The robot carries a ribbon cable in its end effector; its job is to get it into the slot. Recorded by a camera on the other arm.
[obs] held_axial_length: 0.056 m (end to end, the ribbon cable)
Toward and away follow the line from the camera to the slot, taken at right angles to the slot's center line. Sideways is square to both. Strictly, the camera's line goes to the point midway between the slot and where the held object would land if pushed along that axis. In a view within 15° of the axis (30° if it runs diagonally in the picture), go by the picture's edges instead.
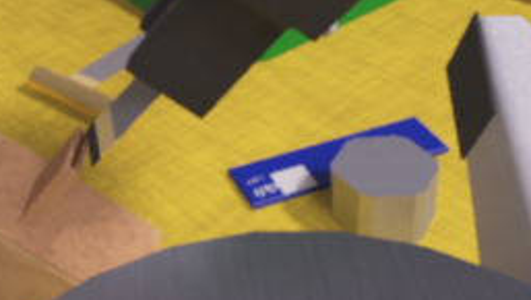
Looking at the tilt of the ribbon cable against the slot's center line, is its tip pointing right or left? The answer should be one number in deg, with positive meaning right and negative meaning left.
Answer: -3
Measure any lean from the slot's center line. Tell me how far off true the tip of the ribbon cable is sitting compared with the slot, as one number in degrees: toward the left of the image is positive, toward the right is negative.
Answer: 3°
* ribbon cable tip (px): [89, 148]
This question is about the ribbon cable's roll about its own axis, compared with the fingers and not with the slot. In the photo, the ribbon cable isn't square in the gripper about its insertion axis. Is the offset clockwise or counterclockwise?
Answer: Counterclockwise
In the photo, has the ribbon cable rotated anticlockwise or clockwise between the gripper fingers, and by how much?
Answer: It has rotated 16° anticlockwise between the fingers.
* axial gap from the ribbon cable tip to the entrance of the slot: 12.2 mm
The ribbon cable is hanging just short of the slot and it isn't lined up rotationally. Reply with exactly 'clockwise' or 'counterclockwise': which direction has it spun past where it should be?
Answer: counterclockwise
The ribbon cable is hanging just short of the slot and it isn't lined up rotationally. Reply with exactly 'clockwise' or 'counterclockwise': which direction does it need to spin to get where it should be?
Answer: clockwise
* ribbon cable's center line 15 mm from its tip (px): [124, 111]
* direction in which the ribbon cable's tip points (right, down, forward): [-0.65, 0.68, 0.34]
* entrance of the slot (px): [78, 149]
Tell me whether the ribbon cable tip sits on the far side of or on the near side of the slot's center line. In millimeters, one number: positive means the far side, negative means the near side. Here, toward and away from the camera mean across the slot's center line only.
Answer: -12.8
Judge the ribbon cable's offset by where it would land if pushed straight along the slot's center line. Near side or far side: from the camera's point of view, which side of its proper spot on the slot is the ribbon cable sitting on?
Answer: Near side
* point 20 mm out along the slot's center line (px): [115, 104]
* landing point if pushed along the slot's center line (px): [66, 175]
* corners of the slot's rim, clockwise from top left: [82, 131], [87, 134], [75, 168], [69, 165]
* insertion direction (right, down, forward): [-0.57, 0.67, 0.47]
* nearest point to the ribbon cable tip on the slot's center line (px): [101, 122]
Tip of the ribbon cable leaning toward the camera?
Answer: Yes
